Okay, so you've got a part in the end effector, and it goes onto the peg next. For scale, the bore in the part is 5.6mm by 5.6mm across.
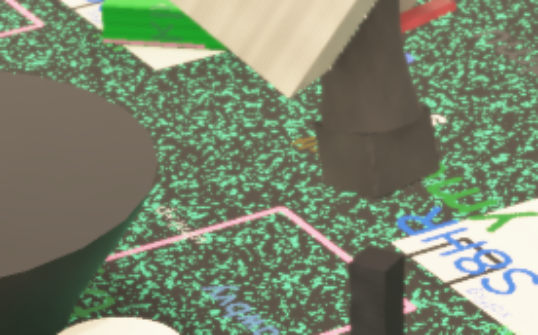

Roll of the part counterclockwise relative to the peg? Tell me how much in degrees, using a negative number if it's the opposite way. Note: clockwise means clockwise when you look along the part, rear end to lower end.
-19

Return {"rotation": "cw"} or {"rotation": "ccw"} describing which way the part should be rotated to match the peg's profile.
{"rotation": "ccw"}

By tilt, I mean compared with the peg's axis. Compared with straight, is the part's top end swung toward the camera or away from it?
The top end is swung away from the camera.

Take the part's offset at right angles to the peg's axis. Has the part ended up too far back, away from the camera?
Yes

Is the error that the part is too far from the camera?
Yes
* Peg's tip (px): [376, 258]
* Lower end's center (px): [382, 178]
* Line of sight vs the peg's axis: 61 degrees
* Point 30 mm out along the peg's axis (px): [374, 47]
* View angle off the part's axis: 69 degrees
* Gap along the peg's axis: 11.3 mm
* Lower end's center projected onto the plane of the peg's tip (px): [383, 255]
